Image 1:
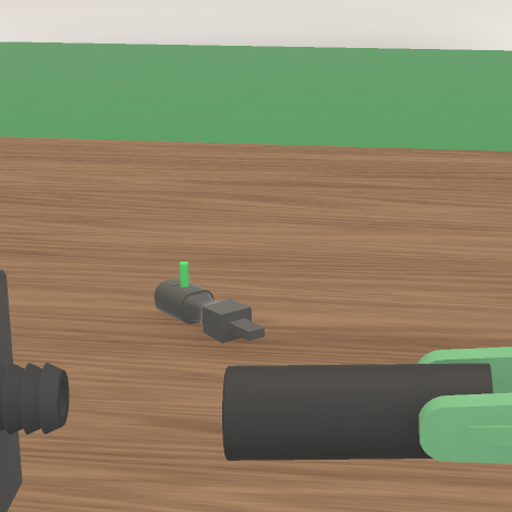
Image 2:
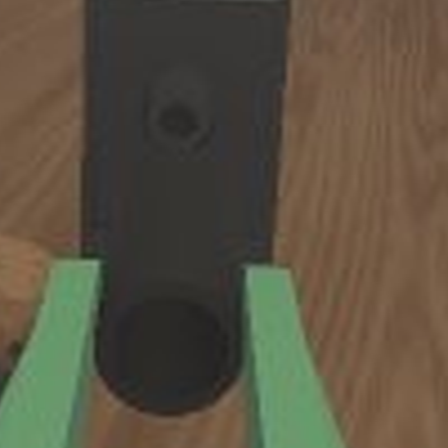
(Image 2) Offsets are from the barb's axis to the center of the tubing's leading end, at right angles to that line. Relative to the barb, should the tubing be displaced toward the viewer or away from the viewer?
Toward the viewer
